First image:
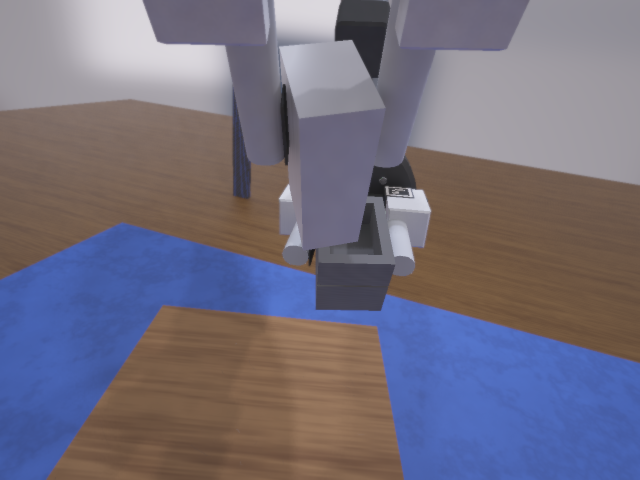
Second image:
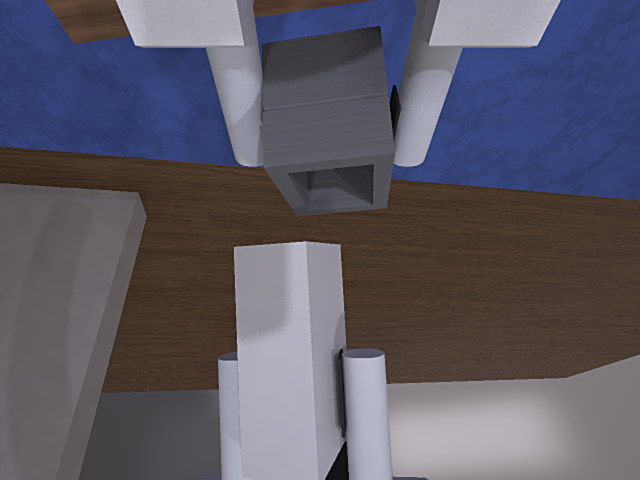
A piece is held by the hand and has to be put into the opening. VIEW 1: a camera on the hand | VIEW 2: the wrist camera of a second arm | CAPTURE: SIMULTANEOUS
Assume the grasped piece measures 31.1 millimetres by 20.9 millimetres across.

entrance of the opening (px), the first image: (353, 226)
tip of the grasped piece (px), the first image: (321, 213)
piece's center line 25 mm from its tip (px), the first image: (323, 168)
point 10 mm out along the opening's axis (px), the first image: (356, 209)
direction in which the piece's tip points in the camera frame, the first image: [-0.02, 0.56, 0.83]
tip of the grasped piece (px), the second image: (292, 245)
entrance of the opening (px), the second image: (335, 191)
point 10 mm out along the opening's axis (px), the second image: (338, 224)
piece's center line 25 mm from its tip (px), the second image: (296, 330)
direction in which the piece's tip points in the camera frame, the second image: [-0.05, -1.00, 0.08]
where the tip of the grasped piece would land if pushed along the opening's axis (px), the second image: (291, 203)
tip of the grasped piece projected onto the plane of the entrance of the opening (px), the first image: (320, 236)
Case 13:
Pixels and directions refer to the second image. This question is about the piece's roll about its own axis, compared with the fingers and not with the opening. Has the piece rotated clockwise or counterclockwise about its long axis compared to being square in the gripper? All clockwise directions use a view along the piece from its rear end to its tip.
counterclockwise
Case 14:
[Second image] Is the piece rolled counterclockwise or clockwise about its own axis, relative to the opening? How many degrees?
12.0 degrees counterclockwise
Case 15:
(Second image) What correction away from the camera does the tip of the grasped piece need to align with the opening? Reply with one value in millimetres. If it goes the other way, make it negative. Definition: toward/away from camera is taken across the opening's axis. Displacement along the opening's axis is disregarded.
-8.2
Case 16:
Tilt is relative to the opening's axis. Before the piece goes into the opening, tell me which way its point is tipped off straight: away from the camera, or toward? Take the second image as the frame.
Toward
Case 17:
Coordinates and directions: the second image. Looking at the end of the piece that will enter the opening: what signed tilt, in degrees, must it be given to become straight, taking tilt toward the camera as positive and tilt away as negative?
-9.8°
